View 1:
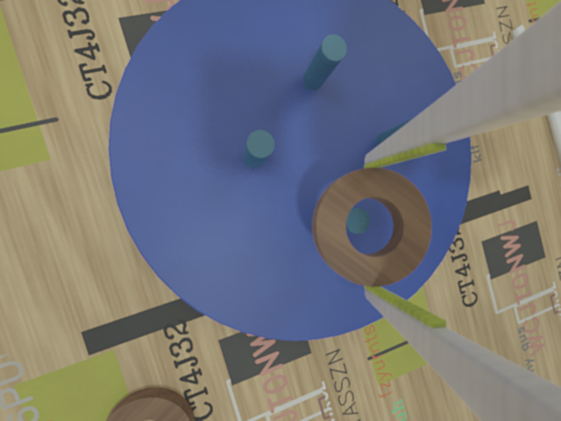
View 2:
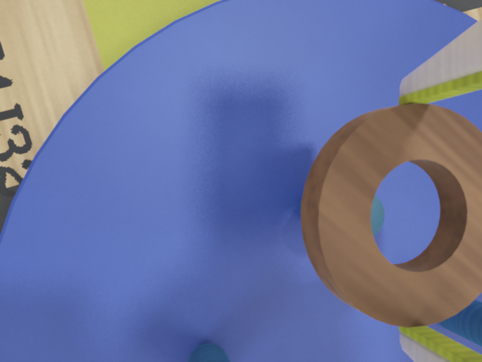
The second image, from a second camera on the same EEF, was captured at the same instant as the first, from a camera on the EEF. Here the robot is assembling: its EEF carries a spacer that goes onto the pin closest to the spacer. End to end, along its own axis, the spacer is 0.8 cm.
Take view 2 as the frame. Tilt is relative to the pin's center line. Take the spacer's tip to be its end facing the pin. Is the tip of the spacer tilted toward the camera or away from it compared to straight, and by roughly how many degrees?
Toward the camera, 7°
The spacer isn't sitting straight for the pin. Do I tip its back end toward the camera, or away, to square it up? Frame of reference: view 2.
Toward
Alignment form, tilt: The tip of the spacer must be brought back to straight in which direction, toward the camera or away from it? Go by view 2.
The tip must be brought back 7° away from the camera.
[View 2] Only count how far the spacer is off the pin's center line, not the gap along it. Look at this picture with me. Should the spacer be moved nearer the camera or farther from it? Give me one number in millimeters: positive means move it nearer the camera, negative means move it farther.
+2.1 mm
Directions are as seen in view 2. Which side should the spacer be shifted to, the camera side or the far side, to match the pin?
The camera side, 2.1 mm.
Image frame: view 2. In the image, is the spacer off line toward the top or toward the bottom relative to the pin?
Toward the top
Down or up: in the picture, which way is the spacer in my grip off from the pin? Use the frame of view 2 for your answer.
up
